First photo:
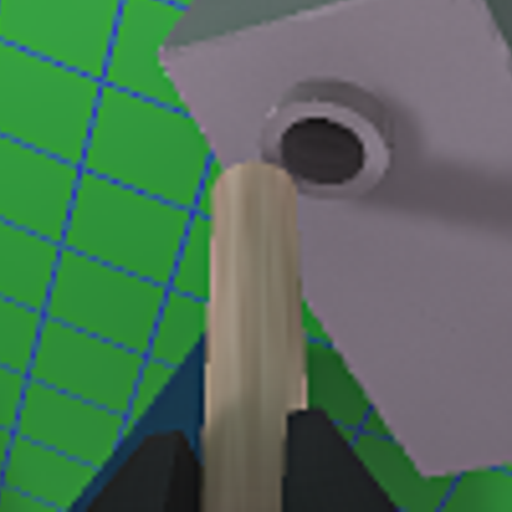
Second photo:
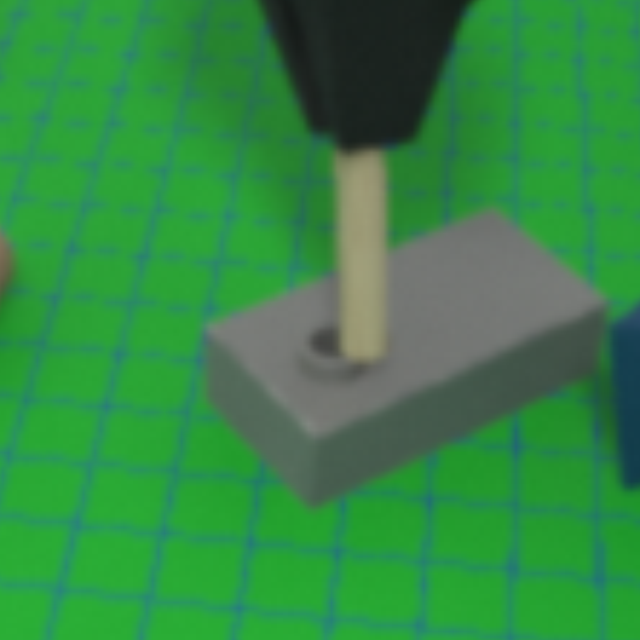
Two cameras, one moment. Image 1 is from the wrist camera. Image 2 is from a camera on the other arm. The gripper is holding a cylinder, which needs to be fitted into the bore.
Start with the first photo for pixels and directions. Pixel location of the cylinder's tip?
(254, 193)
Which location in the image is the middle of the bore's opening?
(322, 152)
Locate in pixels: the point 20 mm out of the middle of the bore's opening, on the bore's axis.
(270, 269)
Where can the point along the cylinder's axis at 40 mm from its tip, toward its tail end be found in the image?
(256, 462)
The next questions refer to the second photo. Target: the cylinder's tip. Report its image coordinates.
(364, 349)
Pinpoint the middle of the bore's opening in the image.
(333, 342)
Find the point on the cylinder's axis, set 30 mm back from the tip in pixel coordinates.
(360, 195)
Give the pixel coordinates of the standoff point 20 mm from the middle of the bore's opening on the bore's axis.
(339, 258)
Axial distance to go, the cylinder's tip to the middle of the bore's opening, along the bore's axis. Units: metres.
0.0033 m
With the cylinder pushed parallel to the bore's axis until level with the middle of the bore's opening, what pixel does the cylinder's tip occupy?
(363, 363)
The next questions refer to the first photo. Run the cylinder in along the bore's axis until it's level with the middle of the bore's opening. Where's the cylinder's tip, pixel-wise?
(263, 175)
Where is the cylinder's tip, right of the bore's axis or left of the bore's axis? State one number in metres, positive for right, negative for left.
-0.0046
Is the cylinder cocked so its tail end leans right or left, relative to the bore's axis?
Right
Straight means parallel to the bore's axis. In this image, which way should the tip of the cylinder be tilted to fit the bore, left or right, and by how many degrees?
Right, 15 degrees
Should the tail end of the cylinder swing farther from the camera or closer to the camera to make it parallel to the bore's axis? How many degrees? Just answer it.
Farther, 7°
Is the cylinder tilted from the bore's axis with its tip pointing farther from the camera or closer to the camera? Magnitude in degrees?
Farther, 7°
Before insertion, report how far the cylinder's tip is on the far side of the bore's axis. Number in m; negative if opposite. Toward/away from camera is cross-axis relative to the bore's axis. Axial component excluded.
0.0062
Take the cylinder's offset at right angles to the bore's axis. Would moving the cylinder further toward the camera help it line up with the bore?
Yes
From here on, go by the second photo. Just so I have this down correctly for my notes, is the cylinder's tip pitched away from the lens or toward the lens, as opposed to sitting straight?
Toward
